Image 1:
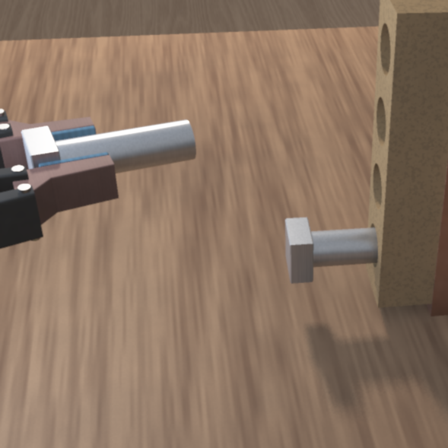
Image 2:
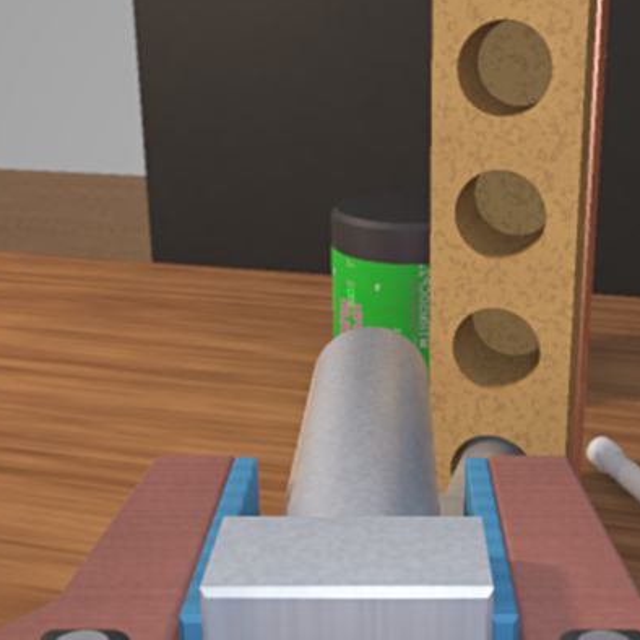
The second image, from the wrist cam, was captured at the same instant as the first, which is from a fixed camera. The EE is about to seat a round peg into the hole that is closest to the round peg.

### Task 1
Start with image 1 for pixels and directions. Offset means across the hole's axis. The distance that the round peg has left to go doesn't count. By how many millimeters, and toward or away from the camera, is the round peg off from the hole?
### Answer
7.7 mm away from the camera.
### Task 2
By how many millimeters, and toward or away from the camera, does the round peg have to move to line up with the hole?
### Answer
7.7 mm toward the camera.
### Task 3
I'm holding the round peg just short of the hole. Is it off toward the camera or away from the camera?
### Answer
It's off away from the camera.
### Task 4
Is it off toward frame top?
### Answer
No
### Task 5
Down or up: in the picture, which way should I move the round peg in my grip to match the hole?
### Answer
up
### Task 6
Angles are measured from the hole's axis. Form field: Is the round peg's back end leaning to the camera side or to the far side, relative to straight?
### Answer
The back end leans 15° to the camera side.
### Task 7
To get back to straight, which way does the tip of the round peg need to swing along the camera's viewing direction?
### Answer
Toward the camera
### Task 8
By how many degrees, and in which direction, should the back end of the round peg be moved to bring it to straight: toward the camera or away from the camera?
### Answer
15°, away from the camera
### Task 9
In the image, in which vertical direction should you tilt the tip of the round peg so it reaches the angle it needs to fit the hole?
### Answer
Down
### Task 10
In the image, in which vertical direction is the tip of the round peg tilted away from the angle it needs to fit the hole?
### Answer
Up
